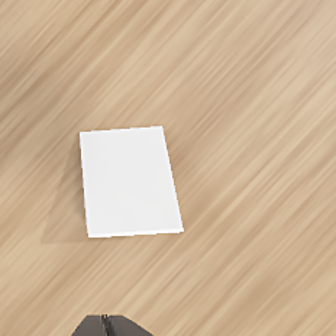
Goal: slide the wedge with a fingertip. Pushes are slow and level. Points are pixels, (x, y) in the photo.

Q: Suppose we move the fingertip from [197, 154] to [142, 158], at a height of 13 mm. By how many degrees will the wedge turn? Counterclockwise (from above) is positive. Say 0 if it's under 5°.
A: 21

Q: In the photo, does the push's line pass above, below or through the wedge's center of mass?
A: Above it

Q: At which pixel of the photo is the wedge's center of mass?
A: [127, 191]

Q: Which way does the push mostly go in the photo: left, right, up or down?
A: left
